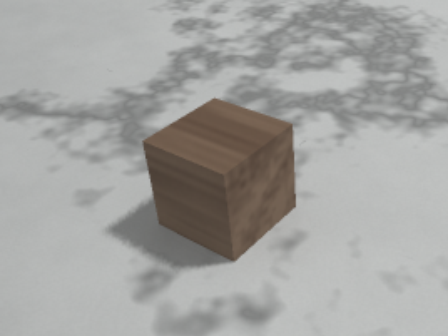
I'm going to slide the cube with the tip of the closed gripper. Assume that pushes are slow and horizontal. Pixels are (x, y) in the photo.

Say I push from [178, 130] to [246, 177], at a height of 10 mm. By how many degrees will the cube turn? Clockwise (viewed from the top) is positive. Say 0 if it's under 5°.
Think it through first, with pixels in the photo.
In the photo, it goes mostly right.
The center of mass is at [223, 175]. Projected to the push's height, it's at [225, 187].
The push's line passes above the center of mass.
Pushing right, above the center of mass, turns it clockwise.
Answer: 48
